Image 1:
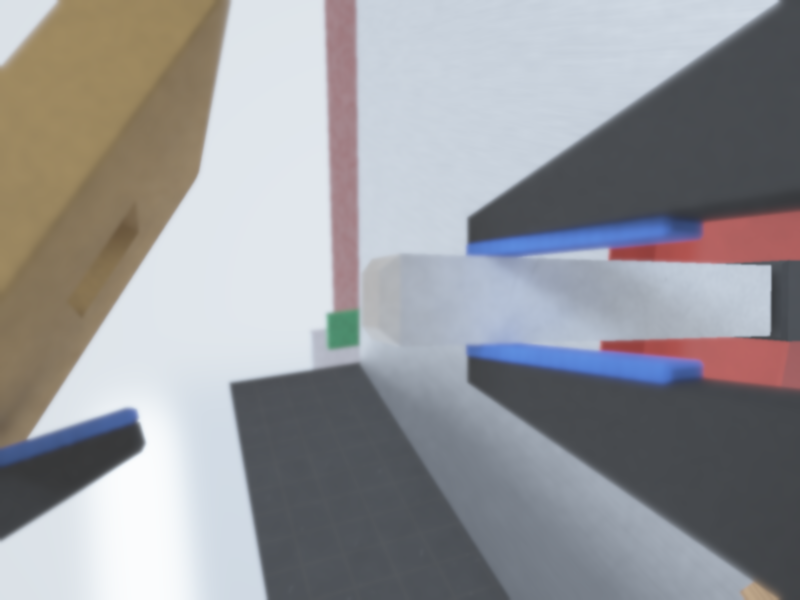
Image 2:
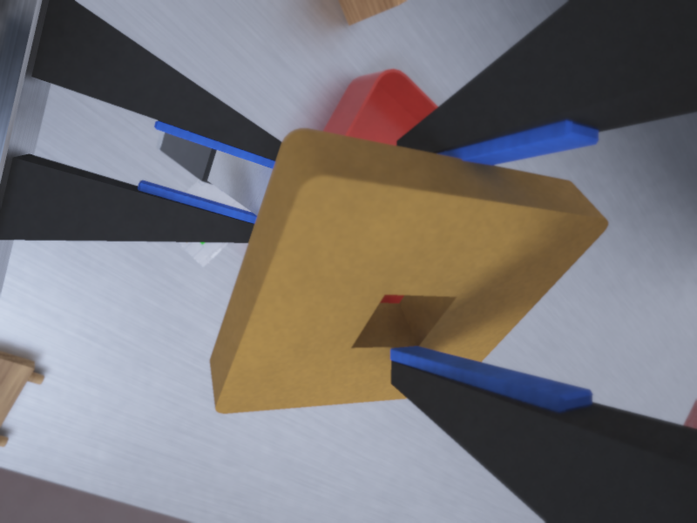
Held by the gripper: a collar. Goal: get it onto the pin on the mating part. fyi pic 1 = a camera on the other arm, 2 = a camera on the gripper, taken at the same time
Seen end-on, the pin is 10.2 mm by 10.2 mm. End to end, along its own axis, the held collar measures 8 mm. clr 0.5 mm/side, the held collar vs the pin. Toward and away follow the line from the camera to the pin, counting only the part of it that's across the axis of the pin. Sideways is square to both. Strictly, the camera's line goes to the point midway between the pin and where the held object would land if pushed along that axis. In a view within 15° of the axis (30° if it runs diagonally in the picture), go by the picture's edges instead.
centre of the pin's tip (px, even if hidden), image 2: (311,212)
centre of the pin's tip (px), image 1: (369,299)
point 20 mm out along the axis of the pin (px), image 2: (363,239)
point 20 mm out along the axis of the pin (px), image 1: (187,299)
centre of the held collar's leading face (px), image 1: (107,262)
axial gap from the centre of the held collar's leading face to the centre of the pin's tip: 27.5 mm
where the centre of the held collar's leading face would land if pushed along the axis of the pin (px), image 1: (368,268)
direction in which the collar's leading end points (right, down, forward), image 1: [0.83, 0.48, 0.27]
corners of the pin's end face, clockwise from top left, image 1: (362,272), (379,270), (378,328), (361,325)
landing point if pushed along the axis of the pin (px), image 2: (308,231)
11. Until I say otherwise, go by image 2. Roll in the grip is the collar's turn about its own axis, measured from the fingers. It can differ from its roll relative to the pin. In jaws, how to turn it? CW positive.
-3°
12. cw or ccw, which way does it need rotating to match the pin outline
cw
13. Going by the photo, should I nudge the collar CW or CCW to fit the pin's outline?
Nudge it 11° CW.
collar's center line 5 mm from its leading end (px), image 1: (57,237)
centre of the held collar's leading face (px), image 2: (383,277)
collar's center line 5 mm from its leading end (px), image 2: (395,304)
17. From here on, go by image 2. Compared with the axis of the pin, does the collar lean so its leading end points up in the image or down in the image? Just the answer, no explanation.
up
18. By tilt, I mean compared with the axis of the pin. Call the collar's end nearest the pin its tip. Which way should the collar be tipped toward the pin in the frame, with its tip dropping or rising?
dropping
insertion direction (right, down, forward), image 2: [-0.46, -0.30, 0.84]
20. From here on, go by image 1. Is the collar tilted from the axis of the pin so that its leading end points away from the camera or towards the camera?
towards
